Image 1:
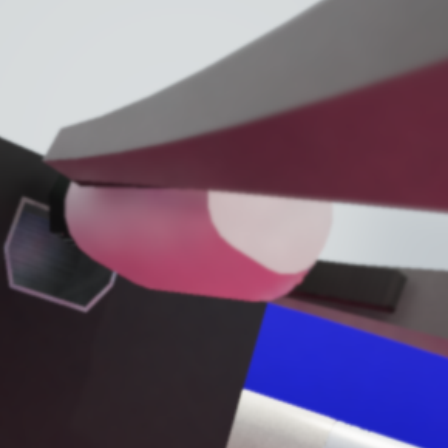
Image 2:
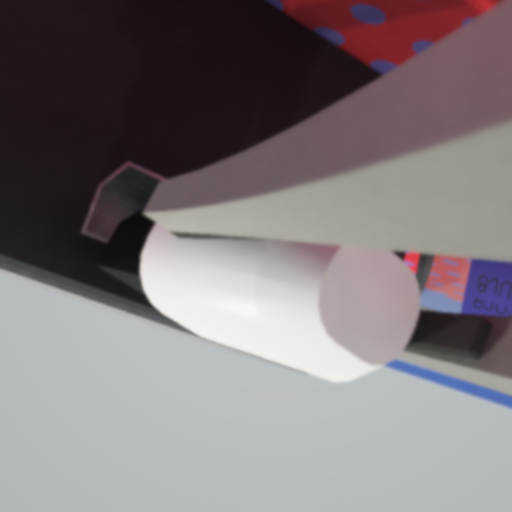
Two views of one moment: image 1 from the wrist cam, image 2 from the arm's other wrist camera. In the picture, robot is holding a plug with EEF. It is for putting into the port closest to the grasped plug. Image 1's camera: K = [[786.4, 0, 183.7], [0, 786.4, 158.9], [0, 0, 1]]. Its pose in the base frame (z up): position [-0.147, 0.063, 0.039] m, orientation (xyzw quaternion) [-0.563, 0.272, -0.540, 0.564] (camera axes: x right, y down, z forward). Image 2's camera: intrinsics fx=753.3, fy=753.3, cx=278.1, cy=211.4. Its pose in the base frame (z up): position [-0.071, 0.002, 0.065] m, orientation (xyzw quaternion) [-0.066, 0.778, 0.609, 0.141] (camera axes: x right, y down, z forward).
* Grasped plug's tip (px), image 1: (102, 217)
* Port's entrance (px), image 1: (63, 258)
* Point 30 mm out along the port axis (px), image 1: (163, 278)
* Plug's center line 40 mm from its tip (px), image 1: (246, 207)
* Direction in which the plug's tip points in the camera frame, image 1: [-0.47, 0.09, 0.88]
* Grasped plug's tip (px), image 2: (160, 259)
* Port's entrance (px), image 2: (150, 215)
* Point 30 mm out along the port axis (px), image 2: (243, 211)
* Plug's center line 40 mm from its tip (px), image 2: (340, 295)
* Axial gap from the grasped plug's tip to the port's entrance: 8.9 mm
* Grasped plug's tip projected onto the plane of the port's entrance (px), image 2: (137, 257)
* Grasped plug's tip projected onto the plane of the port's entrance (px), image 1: (76, 215)

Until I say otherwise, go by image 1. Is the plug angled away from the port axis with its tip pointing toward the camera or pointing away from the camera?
Away

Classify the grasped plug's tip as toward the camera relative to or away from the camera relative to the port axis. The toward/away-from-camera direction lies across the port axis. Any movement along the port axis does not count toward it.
Away

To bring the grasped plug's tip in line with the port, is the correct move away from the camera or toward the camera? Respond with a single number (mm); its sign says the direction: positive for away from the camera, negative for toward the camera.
-1.1

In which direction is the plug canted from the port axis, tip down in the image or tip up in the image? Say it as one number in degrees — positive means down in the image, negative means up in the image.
3

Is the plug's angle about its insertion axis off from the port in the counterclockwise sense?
No.

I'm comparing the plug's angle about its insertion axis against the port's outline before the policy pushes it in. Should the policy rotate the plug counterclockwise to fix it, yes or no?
Yes.
